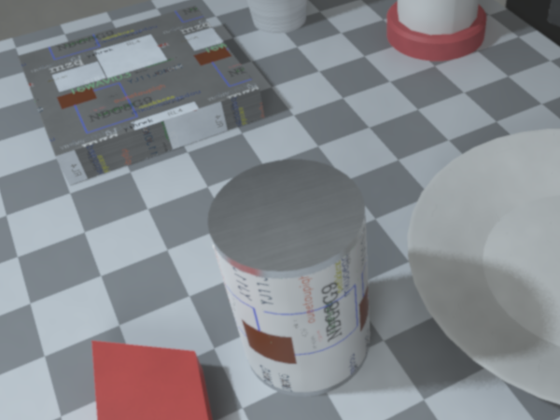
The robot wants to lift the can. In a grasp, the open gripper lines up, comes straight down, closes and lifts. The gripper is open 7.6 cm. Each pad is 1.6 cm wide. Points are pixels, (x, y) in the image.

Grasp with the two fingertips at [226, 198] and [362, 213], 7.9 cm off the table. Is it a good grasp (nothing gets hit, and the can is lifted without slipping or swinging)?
No
